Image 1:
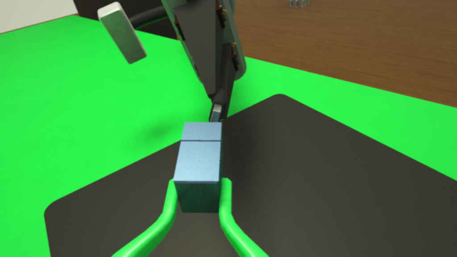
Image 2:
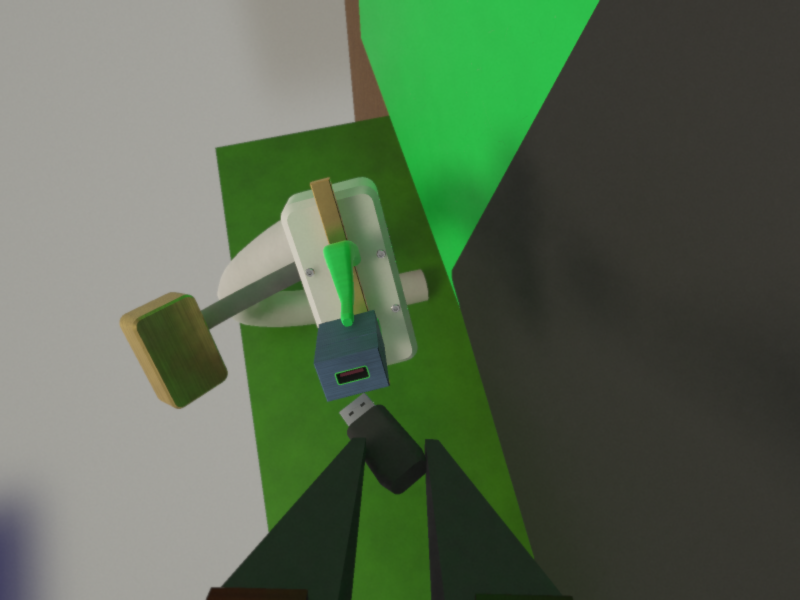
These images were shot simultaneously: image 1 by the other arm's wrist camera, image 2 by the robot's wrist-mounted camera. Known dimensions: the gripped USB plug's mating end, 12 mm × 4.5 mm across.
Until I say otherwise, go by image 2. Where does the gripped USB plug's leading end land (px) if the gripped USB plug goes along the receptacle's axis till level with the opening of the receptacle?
[354, 384]

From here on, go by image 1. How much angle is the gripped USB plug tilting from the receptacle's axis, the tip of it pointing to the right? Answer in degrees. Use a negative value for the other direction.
-2.8

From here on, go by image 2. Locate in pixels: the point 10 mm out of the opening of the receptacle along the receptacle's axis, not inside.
[352, 389]

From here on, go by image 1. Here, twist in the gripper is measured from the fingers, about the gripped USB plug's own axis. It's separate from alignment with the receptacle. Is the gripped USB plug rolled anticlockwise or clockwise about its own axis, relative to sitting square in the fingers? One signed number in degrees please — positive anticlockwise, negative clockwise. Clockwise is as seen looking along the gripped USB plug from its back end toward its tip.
31.6

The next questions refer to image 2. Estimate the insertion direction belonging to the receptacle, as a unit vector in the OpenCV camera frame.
[-0.09, -0.39, 0.91]

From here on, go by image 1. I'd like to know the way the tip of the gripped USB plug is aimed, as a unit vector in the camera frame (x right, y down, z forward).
[-0.02, 0.40, -0.92]

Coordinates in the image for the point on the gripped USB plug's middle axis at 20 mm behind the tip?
[216, 109]

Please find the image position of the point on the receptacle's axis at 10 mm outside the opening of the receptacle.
[206, 126]

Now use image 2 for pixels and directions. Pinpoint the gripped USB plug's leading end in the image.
[354, 405]

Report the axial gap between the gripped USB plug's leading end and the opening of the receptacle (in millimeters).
14.8

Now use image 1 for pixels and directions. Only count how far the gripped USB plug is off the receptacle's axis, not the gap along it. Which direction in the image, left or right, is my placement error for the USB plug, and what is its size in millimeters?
Right, 4.3 mm

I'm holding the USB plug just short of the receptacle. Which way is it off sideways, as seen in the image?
Right.

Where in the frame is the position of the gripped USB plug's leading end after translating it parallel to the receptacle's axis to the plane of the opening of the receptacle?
[213, 138]

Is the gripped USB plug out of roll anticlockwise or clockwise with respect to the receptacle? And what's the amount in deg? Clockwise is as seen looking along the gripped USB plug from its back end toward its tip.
15.1° anticlockwise

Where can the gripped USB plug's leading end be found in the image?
[214, 120]

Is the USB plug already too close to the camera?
Yes

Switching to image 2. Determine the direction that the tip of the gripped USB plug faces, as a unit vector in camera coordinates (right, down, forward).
[-0.43, -0.28, 0.86]

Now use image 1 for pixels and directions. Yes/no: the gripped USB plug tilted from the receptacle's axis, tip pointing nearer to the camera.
yes

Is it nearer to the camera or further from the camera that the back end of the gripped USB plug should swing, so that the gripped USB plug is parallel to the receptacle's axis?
nearer

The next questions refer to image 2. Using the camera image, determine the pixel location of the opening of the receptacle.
[352, 375]

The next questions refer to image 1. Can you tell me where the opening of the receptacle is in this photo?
[205, 139]

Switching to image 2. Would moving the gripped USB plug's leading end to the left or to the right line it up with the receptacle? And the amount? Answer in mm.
0.7 mm left

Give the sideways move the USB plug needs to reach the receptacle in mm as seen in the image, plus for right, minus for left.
-0.7 mm
